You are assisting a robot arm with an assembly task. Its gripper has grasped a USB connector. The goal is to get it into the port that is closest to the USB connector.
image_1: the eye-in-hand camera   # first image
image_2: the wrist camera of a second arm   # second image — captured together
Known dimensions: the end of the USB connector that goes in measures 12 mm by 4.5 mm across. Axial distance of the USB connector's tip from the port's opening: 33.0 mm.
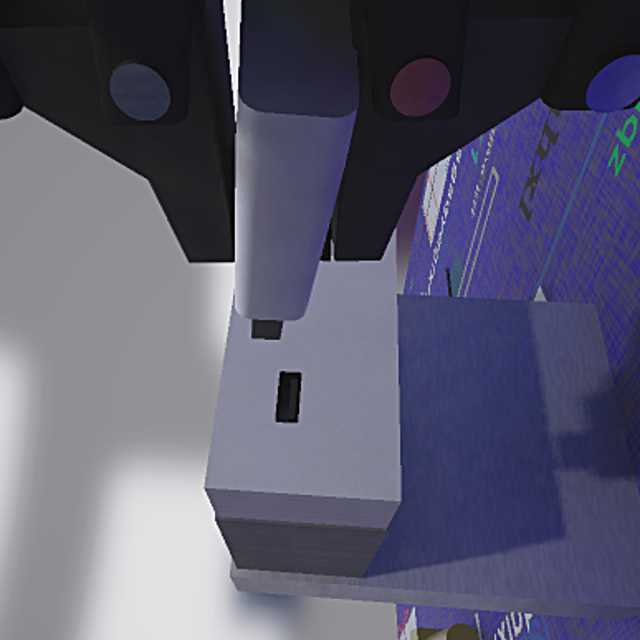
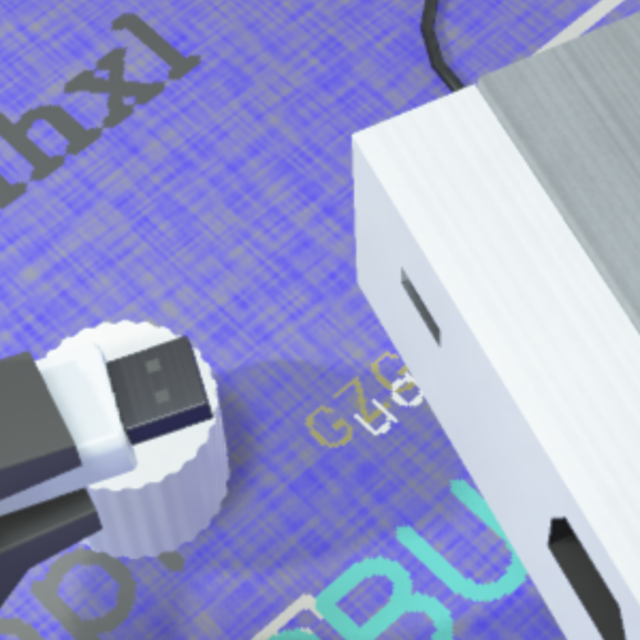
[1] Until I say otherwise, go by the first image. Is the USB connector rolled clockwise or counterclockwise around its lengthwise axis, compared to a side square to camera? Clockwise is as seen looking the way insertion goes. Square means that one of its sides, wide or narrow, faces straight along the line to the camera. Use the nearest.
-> Counterclockwise

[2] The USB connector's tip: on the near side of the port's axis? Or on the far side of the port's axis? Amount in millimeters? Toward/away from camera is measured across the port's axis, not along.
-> Near side, 1.6 mm

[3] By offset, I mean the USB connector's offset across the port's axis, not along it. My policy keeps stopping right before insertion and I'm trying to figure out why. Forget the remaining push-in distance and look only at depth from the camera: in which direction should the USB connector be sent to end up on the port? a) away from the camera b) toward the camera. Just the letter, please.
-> a

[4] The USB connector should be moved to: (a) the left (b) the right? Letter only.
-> b

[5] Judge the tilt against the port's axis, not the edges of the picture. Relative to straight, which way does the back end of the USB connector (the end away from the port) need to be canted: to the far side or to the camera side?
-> Far side

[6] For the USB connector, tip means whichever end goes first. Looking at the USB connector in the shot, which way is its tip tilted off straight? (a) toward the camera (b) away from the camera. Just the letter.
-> b

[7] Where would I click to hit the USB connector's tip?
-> [266, 305]

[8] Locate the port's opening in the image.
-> [288, 396]

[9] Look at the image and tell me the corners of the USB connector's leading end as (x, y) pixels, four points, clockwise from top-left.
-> [252, 270], [280, 272], [280, 340], [251, 339]

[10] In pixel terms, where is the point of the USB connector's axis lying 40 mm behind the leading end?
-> [292, 83]

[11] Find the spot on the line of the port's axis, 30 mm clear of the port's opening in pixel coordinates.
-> [286, 308]

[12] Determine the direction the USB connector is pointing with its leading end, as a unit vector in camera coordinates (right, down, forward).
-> [-0.09, 0.31, 0.95]

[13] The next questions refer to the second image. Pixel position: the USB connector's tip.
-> [200, 376]

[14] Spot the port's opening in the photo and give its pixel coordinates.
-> [420, 306]

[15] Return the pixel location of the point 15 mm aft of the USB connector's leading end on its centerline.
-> [97, 411]

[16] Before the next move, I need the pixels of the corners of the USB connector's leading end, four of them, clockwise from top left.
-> [186, 333], [194, 351], [215, 419], [208, 402]

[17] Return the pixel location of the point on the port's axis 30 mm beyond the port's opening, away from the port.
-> [228, 389]

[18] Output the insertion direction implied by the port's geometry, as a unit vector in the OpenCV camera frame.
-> [0.90, -0.40, 0.19]

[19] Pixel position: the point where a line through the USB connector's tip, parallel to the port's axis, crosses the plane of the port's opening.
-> [414, 284]

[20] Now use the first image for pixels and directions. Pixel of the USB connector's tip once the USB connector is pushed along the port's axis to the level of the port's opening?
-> [273, 404]
